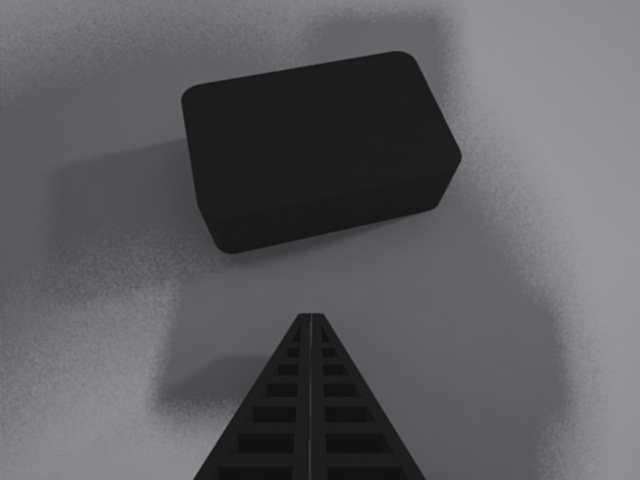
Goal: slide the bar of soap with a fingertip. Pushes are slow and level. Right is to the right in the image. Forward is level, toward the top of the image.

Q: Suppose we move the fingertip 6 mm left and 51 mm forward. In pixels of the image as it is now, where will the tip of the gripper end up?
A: (294, 187)

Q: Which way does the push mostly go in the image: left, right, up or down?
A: up

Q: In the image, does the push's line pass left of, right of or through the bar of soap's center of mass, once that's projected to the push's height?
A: Left of it

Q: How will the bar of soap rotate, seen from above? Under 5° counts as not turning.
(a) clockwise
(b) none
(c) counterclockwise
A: a

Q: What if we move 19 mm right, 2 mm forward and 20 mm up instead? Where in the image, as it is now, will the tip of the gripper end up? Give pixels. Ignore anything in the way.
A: (386, 309)
